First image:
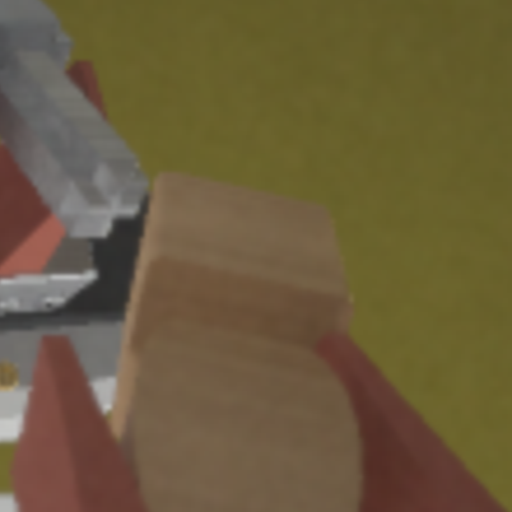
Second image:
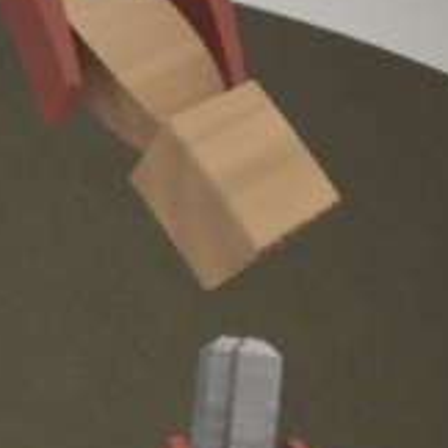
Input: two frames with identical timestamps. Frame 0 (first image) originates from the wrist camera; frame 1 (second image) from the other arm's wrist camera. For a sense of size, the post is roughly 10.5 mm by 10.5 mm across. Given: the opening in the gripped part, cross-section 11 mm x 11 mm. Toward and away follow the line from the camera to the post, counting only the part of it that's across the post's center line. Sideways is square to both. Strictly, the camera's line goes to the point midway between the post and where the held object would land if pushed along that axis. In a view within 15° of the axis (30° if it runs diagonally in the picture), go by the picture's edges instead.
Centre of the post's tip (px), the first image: [112, 209]
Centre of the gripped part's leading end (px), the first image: [226, 269]
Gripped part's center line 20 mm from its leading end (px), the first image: [228, 367]
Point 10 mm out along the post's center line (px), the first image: [157, 269]
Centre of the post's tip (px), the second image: [242, 338]
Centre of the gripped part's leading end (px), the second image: [273, 246]
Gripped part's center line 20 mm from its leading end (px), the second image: [193, 133]
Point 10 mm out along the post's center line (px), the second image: [246, 265]
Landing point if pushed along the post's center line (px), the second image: [268, 343]
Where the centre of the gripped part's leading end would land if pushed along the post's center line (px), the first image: [160, 188]
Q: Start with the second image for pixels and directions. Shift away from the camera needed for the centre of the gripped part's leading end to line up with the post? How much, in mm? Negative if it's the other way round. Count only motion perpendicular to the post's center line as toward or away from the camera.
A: -4.7
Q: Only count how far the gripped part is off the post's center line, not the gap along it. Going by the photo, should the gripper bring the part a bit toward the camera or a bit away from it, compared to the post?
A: A bit toward the camera, 4.7 mm.
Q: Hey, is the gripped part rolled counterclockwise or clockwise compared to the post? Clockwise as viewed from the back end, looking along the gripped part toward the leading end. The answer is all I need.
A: Counterclockwise
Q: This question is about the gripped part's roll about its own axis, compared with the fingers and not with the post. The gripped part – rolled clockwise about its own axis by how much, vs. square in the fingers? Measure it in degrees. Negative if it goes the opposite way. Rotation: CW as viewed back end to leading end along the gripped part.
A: 1.2
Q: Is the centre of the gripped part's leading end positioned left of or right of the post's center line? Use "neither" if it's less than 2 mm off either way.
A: Right
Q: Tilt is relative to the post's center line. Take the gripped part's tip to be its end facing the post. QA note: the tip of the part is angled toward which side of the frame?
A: Right
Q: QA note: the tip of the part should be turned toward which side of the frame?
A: Left
